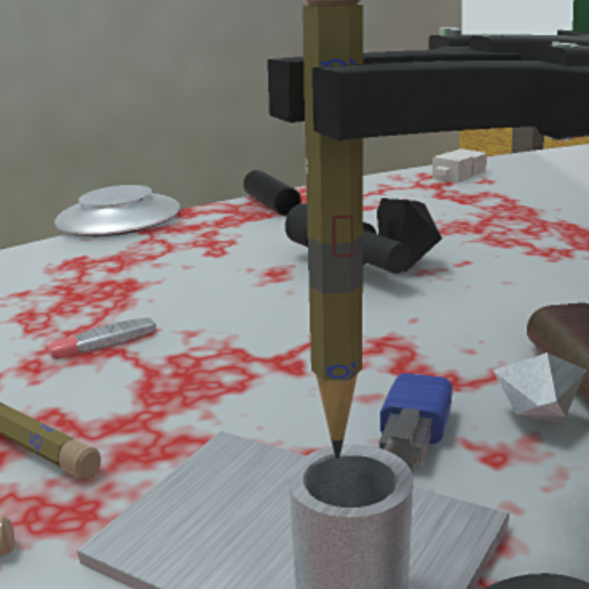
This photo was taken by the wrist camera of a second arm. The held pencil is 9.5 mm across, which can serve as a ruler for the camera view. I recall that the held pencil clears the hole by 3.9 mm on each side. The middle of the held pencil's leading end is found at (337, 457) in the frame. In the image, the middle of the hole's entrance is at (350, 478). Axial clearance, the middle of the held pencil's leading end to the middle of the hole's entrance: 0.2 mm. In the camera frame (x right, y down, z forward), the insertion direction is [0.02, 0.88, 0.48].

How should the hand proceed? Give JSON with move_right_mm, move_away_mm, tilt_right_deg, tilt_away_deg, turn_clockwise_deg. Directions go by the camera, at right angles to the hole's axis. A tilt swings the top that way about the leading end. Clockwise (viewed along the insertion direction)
{"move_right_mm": 2.5, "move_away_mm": -7.1, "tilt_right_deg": -1, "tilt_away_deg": 0, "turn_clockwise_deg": 0}
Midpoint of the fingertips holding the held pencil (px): (300, 96)
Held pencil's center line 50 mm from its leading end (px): (335, 211)
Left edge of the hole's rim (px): (305, 479)
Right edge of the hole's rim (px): (396, 477)
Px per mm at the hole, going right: 5.3
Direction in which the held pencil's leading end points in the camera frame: [0.01, 0.87, 0.49]
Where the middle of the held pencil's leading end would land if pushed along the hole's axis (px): (337, 457)
